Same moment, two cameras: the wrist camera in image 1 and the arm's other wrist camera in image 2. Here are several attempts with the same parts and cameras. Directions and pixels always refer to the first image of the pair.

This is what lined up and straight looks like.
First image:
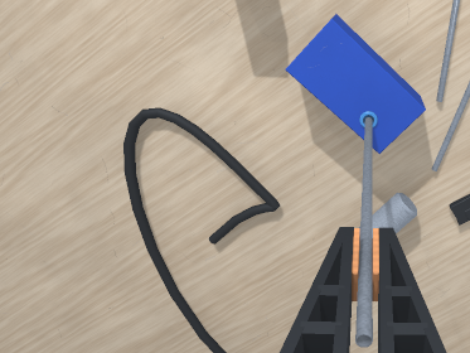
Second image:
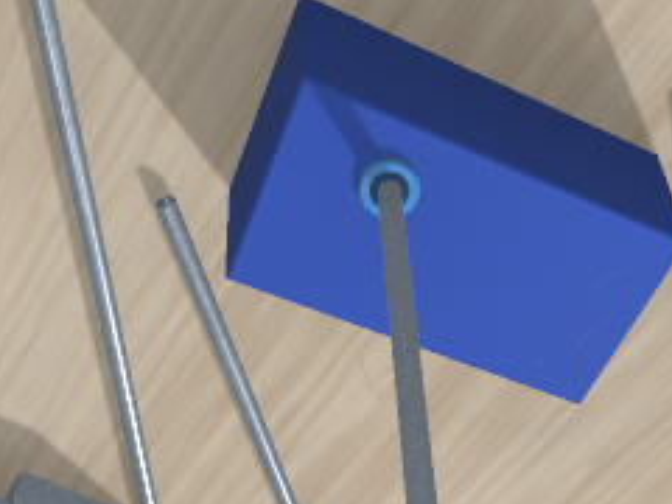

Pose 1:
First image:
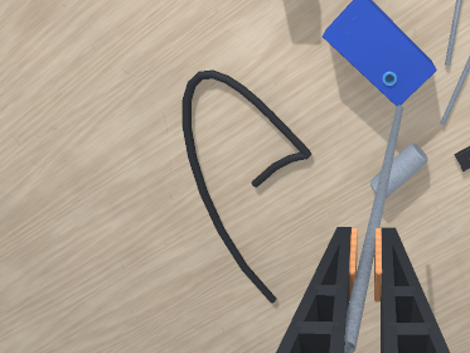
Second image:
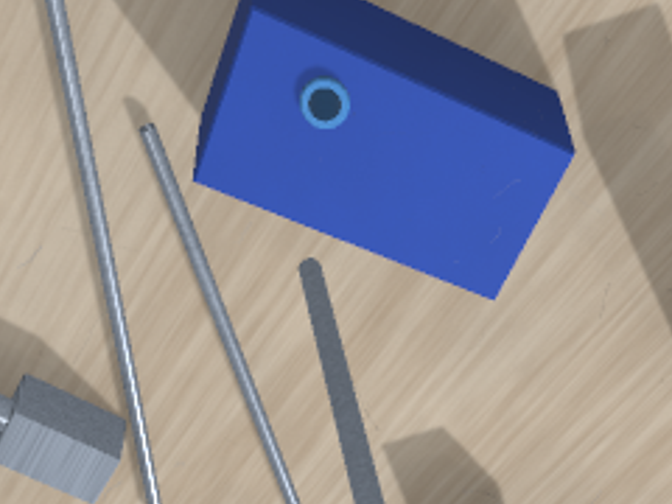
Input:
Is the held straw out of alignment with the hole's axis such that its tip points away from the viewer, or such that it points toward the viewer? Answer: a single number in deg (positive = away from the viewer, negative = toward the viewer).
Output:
0
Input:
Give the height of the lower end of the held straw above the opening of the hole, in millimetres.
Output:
64.4

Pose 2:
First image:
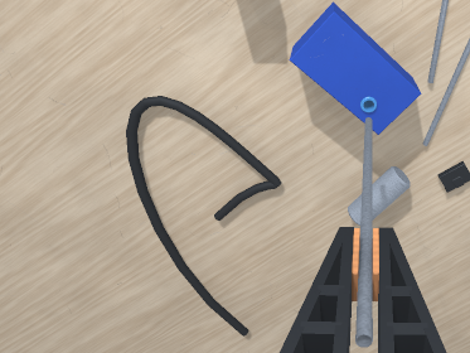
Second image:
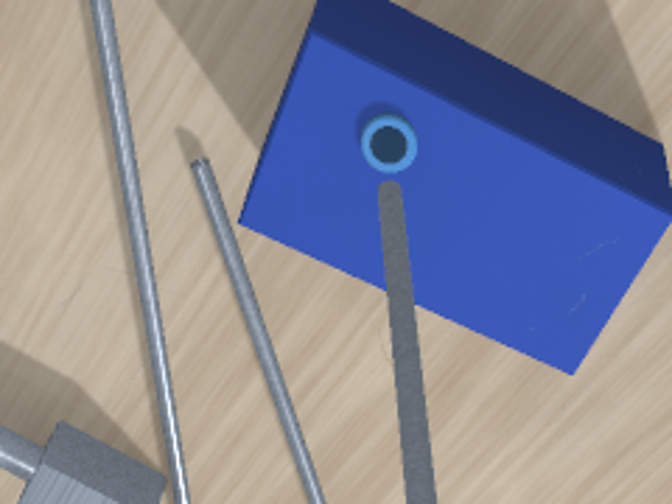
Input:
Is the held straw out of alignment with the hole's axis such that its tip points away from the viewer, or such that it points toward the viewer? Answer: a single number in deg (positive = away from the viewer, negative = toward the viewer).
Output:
7
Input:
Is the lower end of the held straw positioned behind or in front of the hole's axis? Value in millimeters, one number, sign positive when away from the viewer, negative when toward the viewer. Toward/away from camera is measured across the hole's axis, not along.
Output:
0.3
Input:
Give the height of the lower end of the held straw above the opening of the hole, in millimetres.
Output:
21.8

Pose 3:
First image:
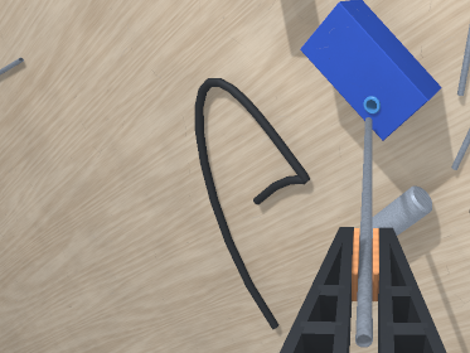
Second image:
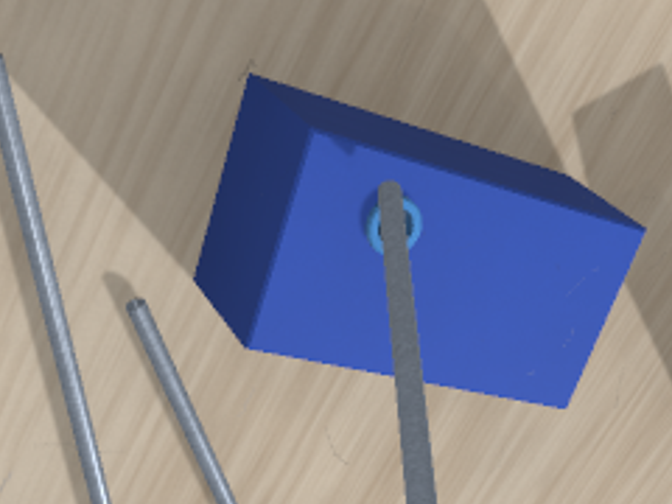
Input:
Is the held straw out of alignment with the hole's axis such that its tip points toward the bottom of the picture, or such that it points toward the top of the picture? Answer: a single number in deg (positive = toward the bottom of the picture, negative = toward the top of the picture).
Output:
0
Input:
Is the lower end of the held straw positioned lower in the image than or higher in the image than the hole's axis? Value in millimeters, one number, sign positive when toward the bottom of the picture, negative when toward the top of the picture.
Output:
8.5
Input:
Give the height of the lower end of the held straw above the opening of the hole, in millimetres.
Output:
3.5

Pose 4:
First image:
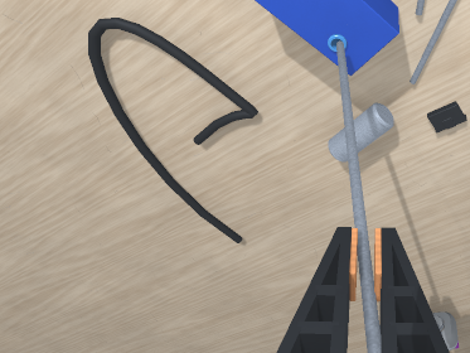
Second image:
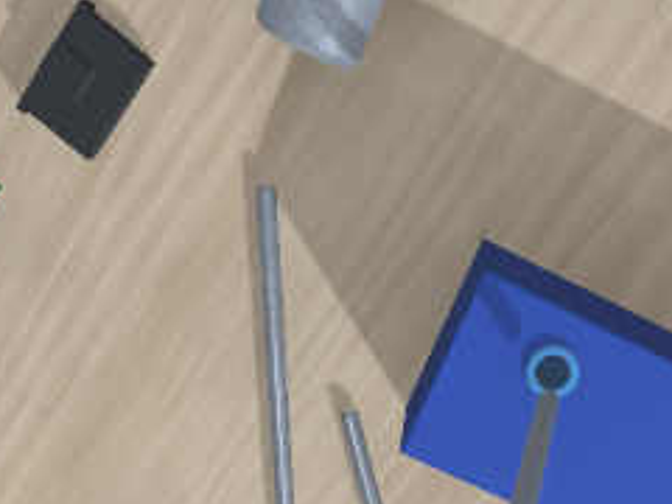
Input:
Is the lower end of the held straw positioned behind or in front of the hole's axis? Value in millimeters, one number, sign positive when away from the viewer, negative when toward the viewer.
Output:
-3.6
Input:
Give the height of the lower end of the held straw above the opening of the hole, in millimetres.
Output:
5.9
